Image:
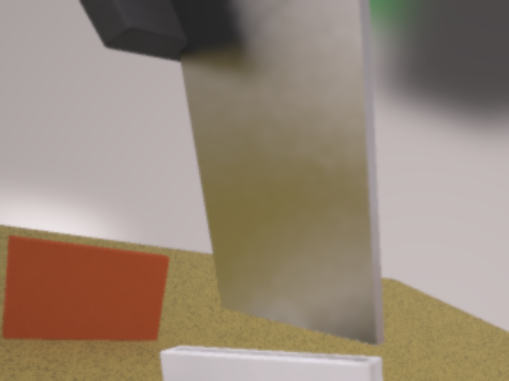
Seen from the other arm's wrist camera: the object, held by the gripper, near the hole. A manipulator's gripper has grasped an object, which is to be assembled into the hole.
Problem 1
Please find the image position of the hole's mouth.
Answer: (266, 354)

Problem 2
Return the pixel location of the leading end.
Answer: (295, 323)

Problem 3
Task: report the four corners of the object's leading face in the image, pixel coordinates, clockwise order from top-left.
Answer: (221, 308), (230, 305), (384, 343), (376, 346)

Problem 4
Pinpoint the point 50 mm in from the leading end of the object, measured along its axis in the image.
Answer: (269, 102)

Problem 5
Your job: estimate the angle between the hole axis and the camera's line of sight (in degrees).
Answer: 77.9 degrees

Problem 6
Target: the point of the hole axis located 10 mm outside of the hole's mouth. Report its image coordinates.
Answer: (262, 314)

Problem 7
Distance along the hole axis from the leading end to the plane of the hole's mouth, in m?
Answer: 0.0074 m

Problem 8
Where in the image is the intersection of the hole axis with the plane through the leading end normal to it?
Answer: (263, 325)

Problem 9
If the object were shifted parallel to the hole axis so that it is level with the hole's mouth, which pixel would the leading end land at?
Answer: (297, 352)

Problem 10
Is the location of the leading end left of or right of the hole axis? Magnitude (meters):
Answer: Right, 0.0075 m

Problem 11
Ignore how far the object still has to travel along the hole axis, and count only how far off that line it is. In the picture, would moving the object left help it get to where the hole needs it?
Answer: Yes

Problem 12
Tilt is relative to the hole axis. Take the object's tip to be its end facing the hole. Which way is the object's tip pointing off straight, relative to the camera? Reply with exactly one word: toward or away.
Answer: away

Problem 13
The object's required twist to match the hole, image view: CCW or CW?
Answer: CCW

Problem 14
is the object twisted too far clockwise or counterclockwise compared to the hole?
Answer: clockwise

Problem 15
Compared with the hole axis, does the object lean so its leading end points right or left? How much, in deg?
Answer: Right, 2.2 degrees
